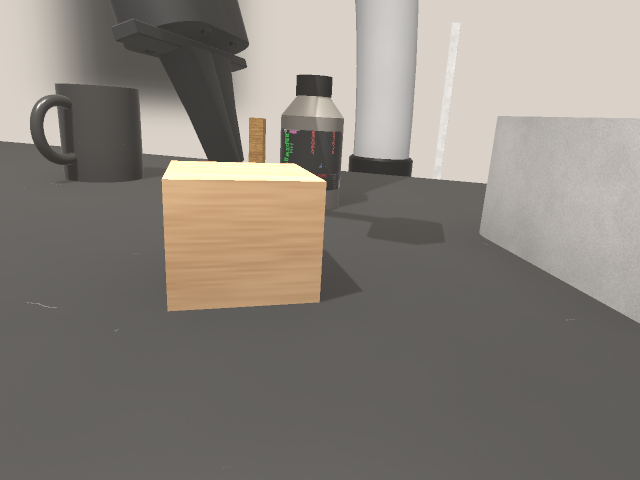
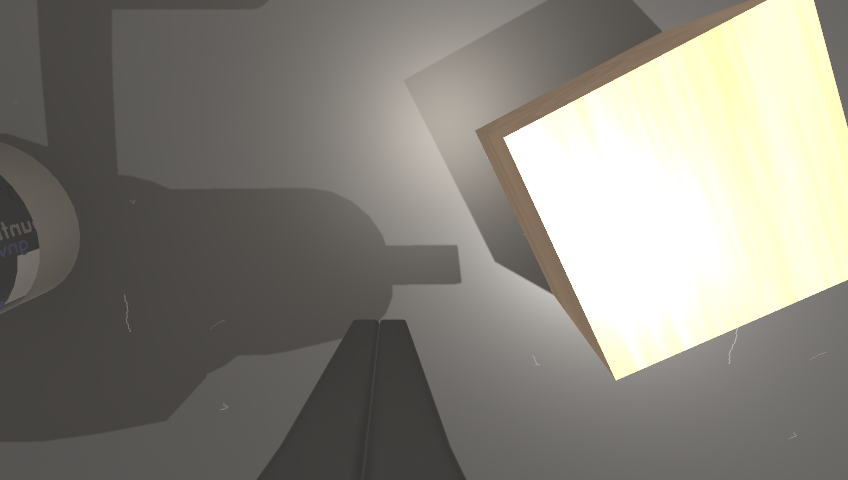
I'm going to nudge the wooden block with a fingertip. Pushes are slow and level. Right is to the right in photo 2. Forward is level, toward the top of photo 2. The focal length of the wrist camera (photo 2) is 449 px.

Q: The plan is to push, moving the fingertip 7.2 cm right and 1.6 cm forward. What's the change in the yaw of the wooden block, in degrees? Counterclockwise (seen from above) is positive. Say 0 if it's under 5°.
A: 39

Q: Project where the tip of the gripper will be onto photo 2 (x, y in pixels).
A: (715, 275)

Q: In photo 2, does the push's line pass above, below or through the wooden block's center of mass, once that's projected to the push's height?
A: Below it
